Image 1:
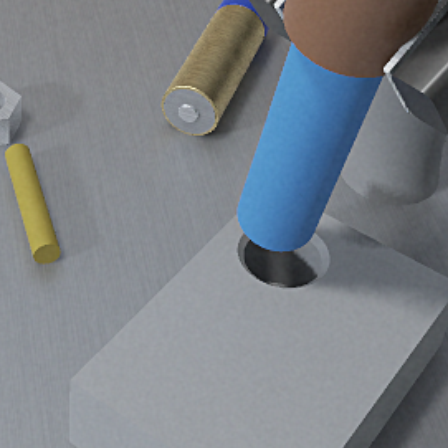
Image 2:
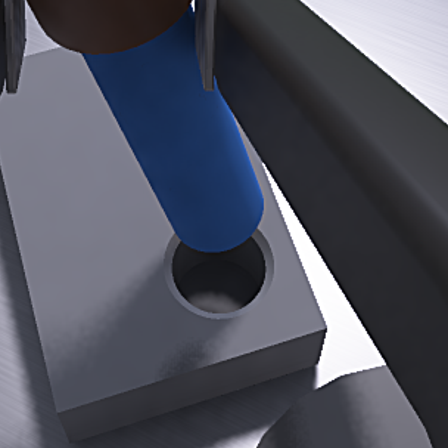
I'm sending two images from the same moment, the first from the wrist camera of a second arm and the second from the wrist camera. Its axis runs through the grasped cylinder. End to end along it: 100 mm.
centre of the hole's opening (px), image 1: (283, 253)
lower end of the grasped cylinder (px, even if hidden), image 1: (275, 221)
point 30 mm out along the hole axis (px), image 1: (299, 163)
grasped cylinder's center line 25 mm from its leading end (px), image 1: (298, 161)
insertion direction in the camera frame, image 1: [-0.05, 0.78, 0.62]
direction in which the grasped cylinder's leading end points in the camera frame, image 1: [-0.11, 0.62, 0.78]
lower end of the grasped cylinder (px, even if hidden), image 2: (218, 212)
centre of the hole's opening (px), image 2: (218, 264)
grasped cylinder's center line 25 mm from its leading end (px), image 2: (188, 145)
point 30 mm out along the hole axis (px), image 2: (219, 200)
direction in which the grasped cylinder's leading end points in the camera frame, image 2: [0.26, 0.64, 0.72]
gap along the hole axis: 14 mm
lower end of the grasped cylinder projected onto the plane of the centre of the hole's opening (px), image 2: (218, 241)
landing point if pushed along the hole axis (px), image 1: (268, 261)
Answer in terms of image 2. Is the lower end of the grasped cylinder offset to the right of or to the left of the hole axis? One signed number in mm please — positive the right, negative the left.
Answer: 0
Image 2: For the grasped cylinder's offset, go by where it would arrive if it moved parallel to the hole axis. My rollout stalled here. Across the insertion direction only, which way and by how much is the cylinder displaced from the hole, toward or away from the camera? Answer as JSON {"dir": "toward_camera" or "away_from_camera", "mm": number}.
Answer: {"dir": "away_from_camera", "mm": 5}
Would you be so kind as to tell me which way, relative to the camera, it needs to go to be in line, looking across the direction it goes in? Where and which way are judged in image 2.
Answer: Toward the camera
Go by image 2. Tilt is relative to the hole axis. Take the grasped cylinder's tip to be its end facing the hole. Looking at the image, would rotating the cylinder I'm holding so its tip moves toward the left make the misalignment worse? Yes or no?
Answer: No
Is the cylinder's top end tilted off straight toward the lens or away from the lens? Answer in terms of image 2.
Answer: Away from the lens, 4.1 degrees.
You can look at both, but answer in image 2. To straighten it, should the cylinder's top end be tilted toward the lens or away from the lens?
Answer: Toward the lens, 4.1 degrees.
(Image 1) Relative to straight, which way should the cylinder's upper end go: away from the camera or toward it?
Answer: Its upper end should go away from the camera.
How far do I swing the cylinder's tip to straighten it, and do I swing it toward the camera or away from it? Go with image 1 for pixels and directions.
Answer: 11.8°, toward the camera
